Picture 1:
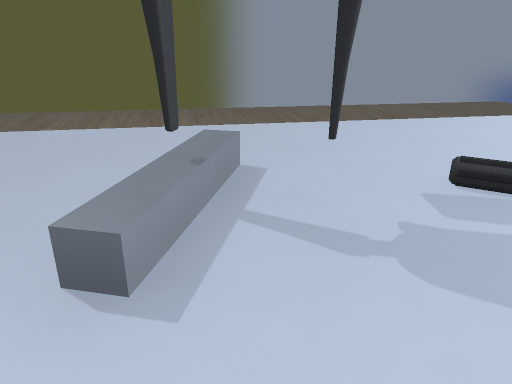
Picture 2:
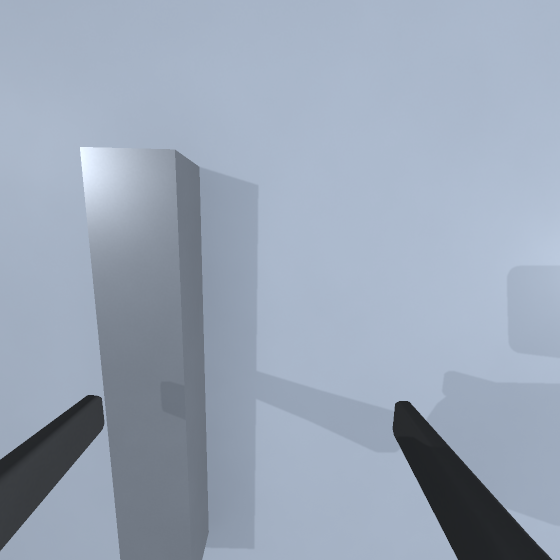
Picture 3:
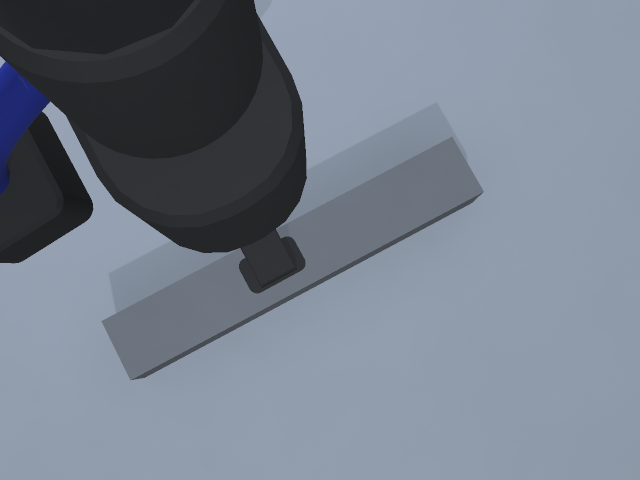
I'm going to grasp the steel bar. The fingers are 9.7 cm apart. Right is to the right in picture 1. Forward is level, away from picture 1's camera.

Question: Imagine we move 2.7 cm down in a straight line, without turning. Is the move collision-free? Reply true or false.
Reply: false
